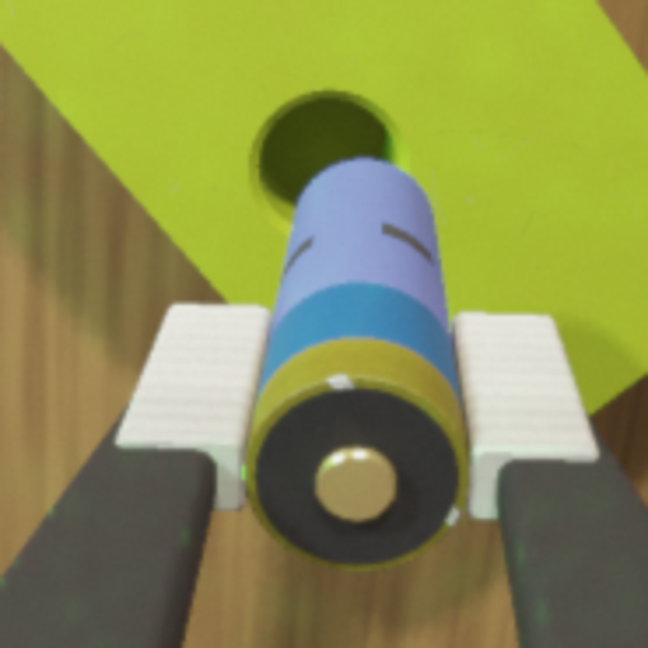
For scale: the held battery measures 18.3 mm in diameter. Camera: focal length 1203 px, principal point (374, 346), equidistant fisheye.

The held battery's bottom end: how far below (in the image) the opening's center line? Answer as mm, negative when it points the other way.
3.2

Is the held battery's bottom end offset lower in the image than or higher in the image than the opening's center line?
Lower

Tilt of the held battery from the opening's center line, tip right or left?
Right

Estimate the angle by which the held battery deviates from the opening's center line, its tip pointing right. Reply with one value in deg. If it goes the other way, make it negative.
5

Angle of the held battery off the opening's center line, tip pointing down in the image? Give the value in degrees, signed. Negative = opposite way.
-2
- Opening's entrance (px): (328, 169)
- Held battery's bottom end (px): (364, 226)
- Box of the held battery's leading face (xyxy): [294, 158, 434, 292]
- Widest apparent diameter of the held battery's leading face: 140 px
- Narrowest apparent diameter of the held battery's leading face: 132 px
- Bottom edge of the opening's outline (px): (329, 236)
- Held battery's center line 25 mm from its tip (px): (362, 297)
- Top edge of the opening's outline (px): (328, 99)
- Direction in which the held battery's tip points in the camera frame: [0.00, -0.40, 0.91]
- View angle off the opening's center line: 13°
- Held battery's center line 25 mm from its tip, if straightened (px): (383, 288)
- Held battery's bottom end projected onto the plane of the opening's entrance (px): (353, 189)
